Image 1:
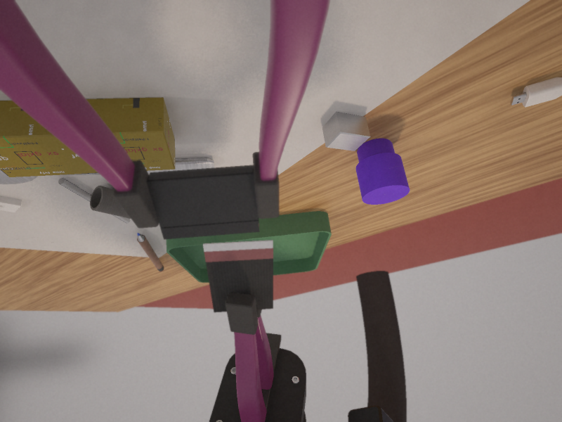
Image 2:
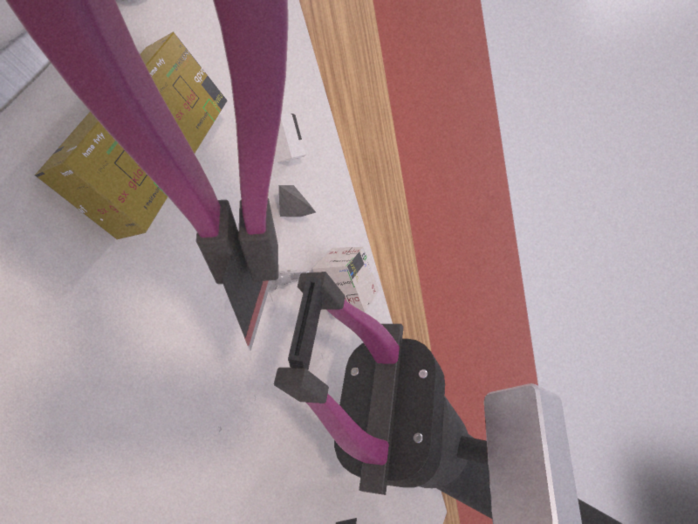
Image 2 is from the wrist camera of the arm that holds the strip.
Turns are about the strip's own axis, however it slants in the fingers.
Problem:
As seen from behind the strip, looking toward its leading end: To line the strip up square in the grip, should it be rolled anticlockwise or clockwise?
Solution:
Anticlockwise
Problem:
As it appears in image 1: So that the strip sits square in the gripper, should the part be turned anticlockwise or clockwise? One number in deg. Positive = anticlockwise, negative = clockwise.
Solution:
-15
